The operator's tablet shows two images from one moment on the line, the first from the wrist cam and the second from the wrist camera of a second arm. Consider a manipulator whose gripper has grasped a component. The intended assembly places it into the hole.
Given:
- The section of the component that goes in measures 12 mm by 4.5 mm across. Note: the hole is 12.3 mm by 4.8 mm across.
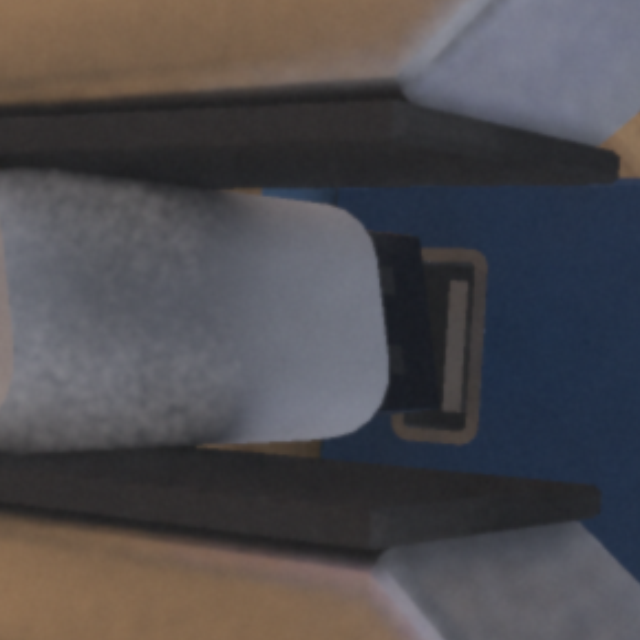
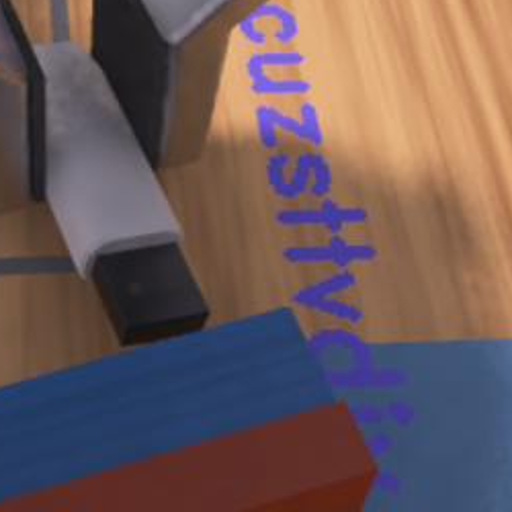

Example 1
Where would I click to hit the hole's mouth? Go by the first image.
[438, 345]
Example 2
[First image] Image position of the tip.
[401, 326]
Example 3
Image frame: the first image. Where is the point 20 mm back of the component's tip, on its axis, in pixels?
[248, 320]
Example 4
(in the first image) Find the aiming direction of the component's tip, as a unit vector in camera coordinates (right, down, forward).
[0.67, 0.00, 0.74]
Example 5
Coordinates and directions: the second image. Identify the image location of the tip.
[166, 330]
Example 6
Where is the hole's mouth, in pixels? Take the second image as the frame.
[181, 394]
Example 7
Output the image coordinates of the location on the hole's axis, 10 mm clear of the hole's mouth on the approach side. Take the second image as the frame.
[153, 327]
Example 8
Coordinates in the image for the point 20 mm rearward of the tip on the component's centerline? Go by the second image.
[111, 211]
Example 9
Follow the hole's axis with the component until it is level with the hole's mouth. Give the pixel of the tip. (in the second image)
[191, 388]
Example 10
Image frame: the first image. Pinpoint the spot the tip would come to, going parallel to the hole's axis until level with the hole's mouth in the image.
[453, 330]
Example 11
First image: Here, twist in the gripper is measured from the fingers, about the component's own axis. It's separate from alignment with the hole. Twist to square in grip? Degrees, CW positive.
+10°
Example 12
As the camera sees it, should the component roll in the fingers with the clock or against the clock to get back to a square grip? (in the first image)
with the clock
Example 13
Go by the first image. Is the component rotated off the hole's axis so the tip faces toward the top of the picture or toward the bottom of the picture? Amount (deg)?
up, 1°
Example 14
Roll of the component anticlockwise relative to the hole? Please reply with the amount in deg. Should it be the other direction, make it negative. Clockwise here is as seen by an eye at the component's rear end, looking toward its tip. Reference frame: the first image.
10
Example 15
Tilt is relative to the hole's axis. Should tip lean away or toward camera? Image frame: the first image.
away
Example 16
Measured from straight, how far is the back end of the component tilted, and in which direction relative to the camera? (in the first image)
2°, away from the camera
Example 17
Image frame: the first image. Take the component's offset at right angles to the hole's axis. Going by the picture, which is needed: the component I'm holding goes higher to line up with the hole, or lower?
lower
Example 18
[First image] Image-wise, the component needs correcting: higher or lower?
Lower
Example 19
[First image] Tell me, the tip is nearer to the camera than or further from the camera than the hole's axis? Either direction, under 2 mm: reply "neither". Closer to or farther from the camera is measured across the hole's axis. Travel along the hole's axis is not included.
neither
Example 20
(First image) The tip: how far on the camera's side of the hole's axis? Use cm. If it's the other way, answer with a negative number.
0.1
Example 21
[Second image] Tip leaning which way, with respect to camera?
Toward the camera.
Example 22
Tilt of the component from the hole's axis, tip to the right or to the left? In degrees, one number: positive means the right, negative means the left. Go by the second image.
1
